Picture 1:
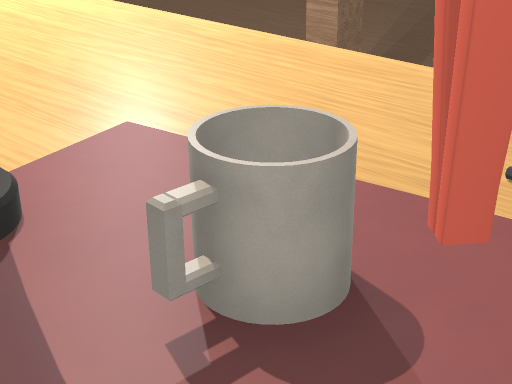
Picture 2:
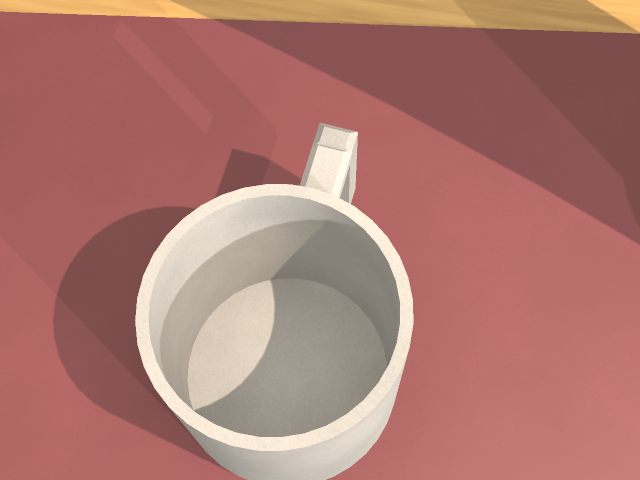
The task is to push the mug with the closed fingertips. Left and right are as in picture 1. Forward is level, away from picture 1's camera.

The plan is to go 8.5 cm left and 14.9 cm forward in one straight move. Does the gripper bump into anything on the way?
Yes
